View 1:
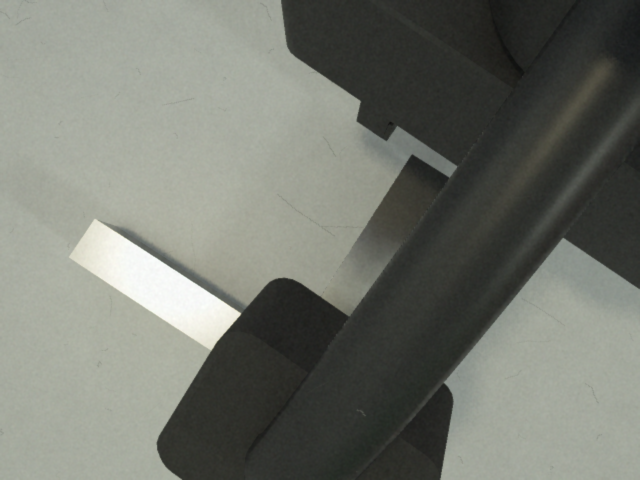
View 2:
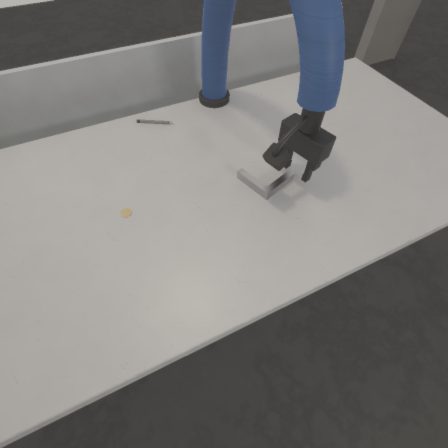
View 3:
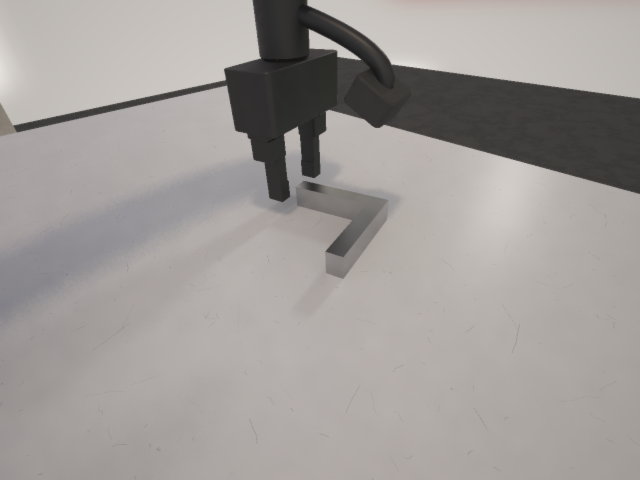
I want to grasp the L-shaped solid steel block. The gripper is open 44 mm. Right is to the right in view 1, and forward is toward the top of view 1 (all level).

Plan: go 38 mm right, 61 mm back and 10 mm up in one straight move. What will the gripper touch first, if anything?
The L-shaped solid steel block
